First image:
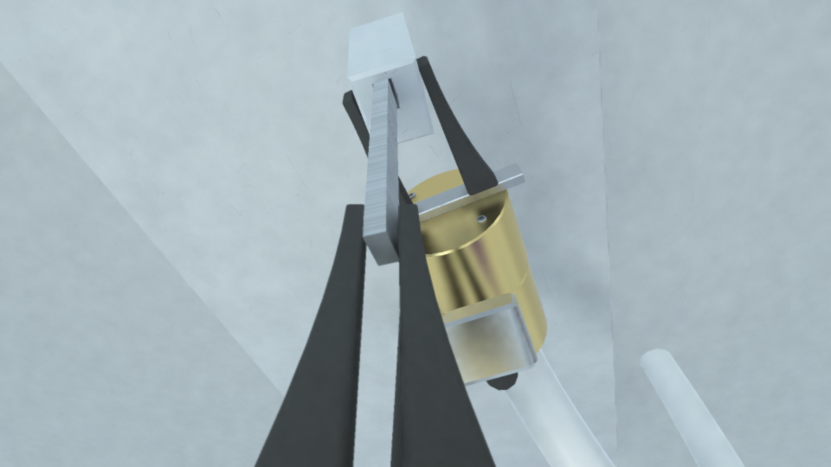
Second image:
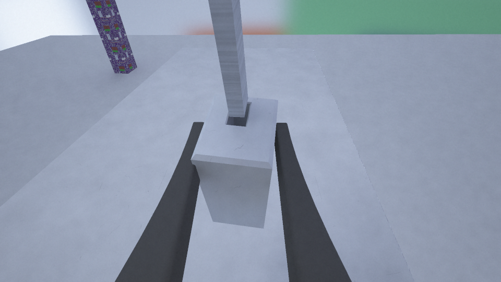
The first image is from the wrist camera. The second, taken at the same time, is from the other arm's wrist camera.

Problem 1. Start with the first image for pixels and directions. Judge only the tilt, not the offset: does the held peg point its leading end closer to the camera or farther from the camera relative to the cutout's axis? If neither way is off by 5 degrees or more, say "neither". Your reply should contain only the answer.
neither
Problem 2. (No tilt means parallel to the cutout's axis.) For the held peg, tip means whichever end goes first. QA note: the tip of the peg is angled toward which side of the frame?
Right
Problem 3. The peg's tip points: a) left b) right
b
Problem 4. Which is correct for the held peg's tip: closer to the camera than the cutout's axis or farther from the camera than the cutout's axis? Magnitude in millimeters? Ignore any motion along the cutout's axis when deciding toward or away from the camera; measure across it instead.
1.9 mm closer
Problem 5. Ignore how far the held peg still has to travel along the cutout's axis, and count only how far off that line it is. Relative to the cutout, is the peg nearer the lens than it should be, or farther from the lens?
Nearer
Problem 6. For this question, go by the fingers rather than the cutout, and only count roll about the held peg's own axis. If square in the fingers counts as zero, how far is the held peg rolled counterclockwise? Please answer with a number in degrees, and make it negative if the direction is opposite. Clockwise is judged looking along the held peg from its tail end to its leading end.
17
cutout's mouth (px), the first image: (387, 96)
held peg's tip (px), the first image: (385, 93)
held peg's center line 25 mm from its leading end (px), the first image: (384, 125)
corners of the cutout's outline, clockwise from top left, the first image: (373, 84), (391, 78), (400, 108), (383, 113)
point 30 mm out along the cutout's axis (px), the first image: (391, 134)
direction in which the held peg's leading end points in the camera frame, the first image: [-0.05, -0.71, 0.70]
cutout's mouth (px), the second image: (238, 112)
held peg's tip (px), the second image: (239, 106)
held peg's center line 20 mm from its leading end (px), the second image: (233, 60)
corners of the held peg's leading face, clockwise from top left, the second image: (234, 97), (248, 97), (244, 117), (229, 116)
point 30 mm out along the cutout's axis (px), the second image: (234, 37)
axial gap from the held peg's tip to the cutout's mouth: 1.3 mm
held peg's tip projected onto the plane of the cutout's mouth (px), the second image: (239, 109)
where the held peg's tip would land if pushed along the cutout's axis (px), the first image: (385, 92)
